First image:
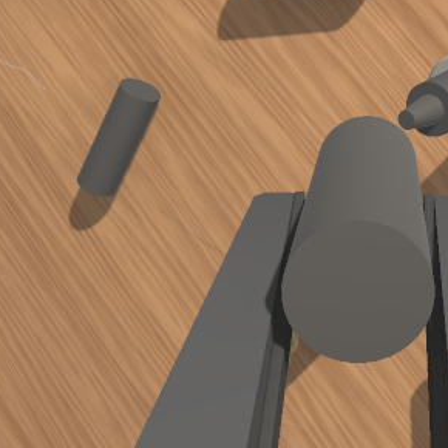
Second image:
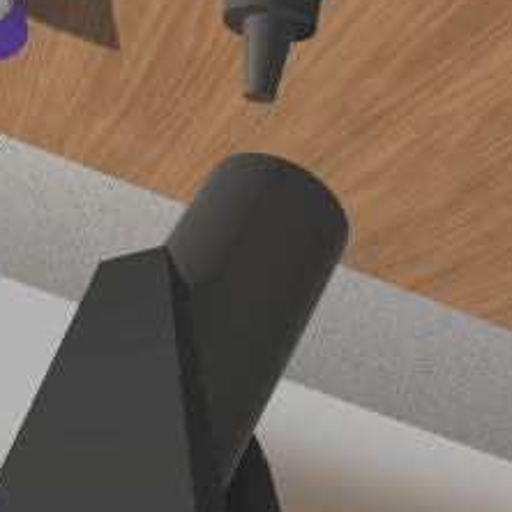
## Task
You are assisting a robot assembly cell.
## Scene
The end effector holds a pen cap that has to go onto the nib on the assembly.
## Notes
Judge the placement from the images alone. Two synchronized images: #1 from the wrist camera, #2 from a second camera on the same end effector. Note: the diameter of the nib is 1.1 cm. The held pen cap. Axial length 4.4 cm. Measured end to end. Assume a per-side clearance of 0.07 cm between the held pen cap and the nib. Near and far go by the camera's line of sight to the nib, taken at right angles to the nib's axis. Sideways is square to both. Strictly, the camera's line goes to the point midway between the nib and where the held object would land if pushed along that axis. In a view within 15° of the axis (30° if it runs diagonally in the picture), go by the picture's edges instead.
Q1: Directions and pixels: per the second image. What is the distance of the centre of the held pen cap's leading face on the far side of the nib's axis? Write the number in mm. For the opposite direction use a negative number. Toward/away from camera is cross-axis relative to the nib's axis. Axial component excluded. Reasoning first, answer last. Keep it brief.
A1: The second image: leading end at (277, 210), nib at (259, 97)
The first image: leading end at (367, 163), nib at (406, 120)
Let g be the gap along the axis, d the offset away from the second image's camera, and s the offset to the right in the second image
s ≈ 3.3 mm
In the second image it looks 10.7 mm out along the axis: 0.95 g + 0.33 d = 10.7
In the first image it looks 3.7 mm across the axis (down is positive): -0.85 d + 0.52 s = 3.7
Solving: g = 12.1 mm, d = -2.3 mm
Answer: -2.3
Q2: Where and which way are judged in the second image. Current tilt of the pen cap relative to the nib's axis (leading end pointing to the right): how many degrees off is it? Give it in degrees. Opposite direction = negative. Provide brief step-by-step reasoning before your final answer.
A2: Leading end at (277, 210)
10 mm back along its center line: (235, 282)
If it were straight, that would be at (264, 311)
The difference has a component of 31.8 px to the left
At about 10.6 px/mm, that's 31.8 / 10.6 = 3.0 mm
Its rear end leans asin(3.0 / 10) = 17° that way, so its leading end points to the right
Answer: 17
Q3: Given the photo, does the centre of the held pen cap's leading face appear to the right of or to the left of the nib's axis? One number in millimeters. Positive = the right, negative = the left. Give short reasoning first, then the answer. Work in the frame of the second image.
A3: Leading end at (277, 210), nib at (259, 97)
Gap along the axis ≈ 12.1 mm
Pushed straight on, it lands at (292, 94)
Its miss has a component of 32.6 px to the right
Scale that way ≈ 9.8 px/mm
Offset = 32.6 / 9.8 = 3.3 mm
Answer: 3.3
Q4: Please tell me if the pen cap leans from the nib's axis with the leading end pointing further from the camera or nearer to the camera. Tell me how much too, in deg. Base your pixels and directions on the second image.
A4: further, 28 degrees
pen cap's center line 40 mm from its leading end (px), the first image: (359, 276)
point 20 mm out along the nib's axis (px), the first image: (335, 151)
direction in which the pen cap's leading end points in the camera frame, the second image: [0.40, -0.64, 0.66]
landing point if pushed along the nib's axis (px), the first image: (407, 143)
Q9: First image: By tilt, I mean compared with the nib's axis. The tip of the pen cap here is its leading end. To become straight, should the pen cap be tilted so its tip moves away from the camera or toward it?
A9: It should be tilted so its tip moves toward the camera.
